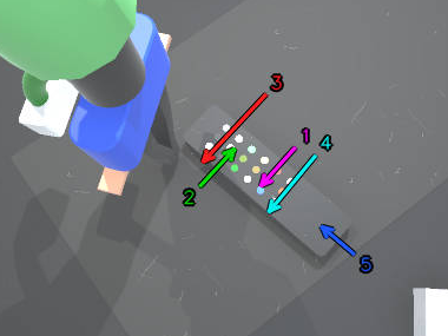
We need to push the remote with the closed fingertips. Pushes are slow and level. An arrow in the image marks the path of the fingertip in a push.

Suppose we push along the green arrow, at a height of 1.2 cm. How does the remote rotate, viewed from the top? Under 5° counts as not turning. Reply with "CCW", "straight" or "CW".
CW
